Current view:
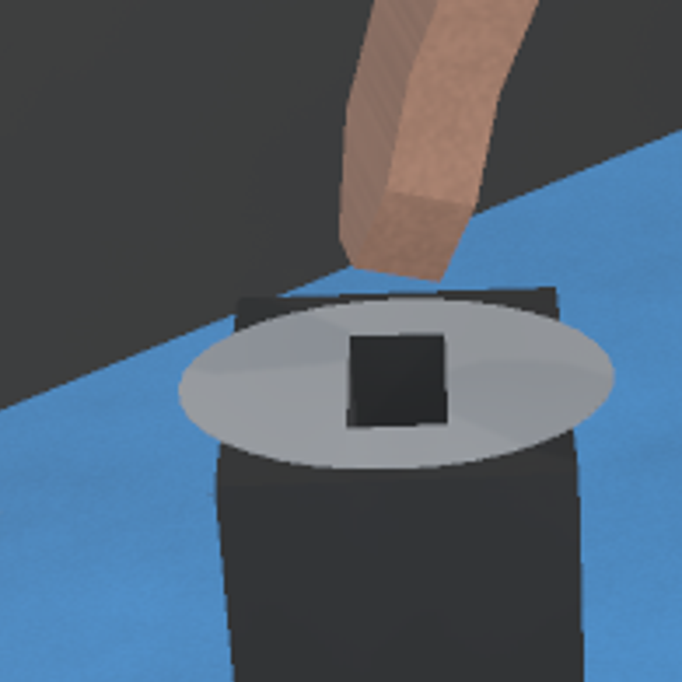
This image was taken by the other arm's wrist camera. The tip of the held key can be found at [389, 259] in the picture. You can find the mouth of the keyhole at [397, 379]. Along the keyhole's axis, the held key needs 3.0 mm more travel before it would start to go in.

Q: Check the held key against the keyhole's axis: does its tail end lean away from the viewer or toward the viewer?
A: toward

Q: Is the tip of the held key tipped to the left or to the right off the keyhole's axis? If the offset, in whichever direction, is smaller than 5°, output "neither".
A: left

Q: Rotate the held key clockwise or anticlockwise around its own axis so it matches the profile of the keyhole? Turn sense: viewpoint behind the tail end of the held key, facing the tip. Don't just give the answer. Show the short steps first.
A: Across its tip, its midline runs from [345, 252] to [432, 266]
Matched to the keyhole, that would run from [344, 247] to [433, 271]
So it's rolled about 13° anticlockwise
=> clockwise

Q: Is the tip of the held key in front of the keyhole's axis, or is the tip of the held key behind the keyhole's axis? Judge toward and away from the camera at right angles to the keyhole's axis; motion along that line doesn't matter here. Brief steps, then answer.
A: Tip at [389, 259], keyhole at [397, 379]
Gap along the axis ≈ 3.0 mm
Pushed straight in, it lands at [395, 354]
Its miss has a component of 25.4 px away from the viewer
Scale that way ≈ 12.65 px/mm
Offset = 25.4 / 12.65 = 2.0 mm
=> behind
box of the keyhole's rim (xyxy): [346, 333, 448, 430]
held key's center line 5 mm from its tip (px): [432, 103]
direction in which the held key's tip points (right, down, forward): [-0.30, 0.79, 0.54]
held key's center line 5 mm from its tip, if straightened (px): [379, 94]
